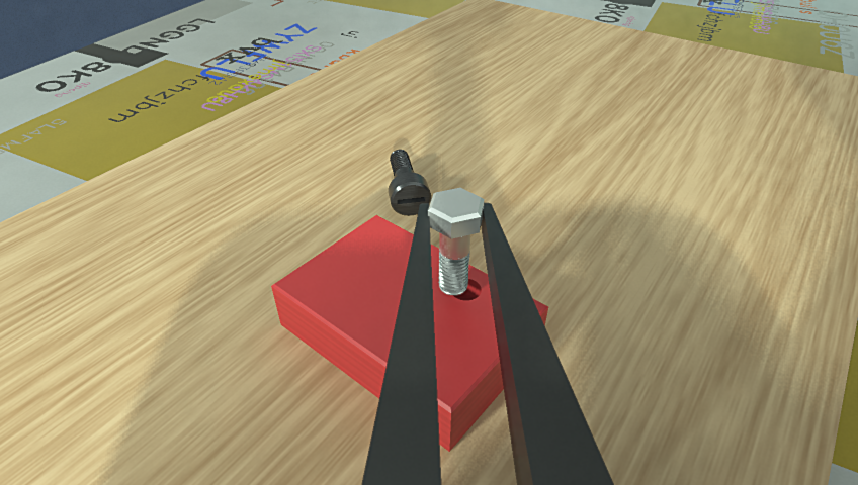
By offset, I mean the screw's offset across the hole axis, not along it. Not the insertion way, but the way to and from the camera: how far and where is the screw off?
2 mm too close to the camera

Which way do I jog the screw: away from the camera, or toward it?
away

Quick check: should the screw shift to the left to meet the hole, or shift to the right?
It should shift to the right.

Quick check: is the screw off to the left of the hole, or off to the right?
It's off to the left.

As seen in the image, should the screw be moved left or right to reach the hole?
Right
